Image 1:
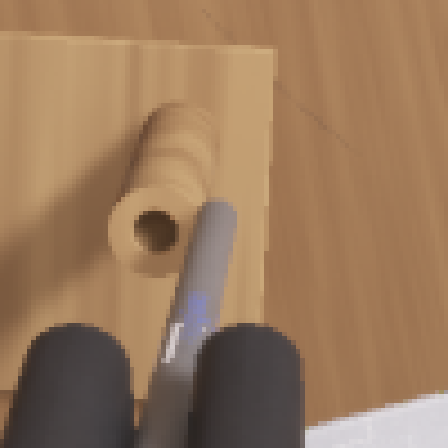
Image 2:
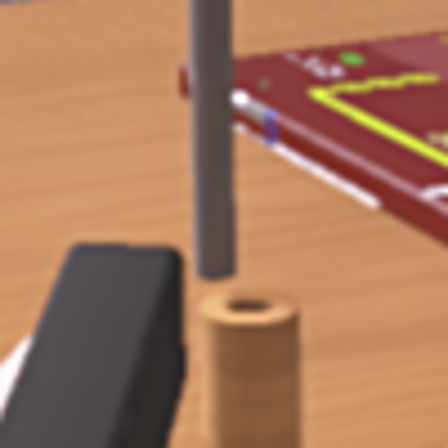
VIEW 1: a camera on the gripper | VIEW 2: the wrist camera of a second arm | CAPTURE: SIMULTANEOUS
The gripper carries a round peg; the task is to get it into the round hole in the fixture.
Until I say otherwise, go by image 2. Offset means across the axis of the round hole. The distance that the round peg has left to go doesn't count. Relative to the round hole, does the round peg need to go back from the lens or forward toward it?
Forward toward the lens, 6.1 mm.
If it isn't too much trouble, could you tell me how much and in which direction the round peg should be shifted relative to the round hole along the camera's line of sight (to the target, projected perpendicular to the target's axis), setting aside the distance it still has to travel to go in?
6.1 mm toward the camera
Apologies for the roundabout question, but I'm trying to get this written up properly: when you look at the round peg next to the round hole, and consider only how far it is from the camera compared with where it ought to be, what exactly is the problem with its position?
It's too far from the camera
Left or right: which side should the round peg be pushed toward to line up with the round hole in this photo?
right
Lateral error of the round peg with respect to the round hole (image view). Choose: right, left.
Left
